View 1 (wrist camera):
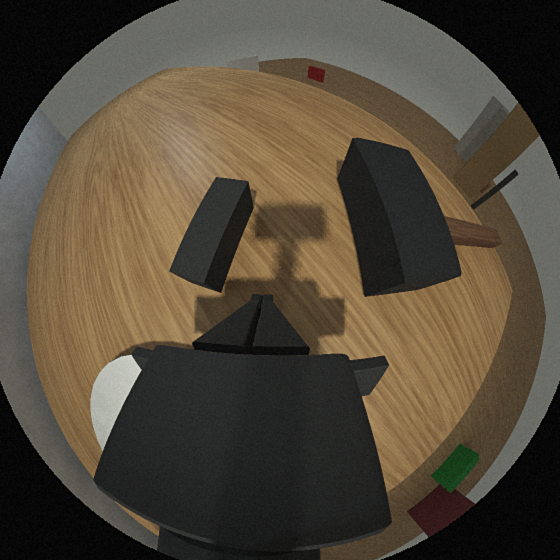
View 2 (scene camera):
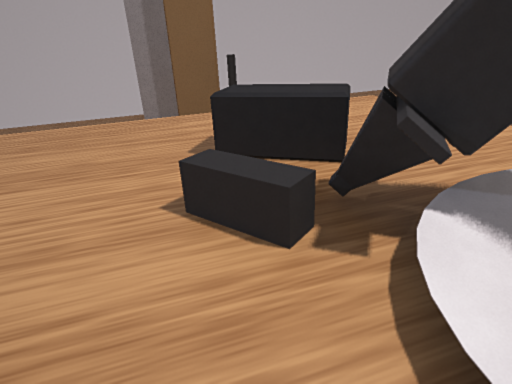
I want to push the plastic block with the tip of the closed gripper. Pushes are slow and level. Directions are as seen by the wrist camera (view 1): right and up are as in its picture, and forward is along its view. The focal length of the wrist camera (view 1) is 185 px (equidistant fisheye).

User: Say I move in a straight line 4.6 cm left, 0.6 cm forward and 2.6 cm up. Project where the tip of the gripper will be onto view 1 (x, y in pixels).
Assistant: [199, 263]

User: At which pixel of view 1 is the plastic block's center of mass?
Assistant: [216, 233]

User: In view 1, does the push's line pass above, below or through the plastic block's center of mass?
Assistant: Below it

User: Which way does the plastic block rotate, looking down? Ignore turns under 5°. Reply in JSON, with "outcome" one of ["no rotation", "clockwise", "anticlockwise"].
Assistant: {"outcome": "clockwise"}

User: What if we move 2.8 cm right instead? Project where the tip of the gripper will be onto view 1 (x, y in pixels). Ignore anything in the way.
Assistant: [306, 302]

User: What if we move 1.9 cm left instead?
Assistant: [233, 301]

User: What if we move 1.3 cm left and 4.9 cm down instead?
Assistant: [246, 370]

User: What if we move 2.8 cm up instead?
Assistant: [262, 258]

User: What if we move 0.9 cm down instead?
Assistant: [262, 316]
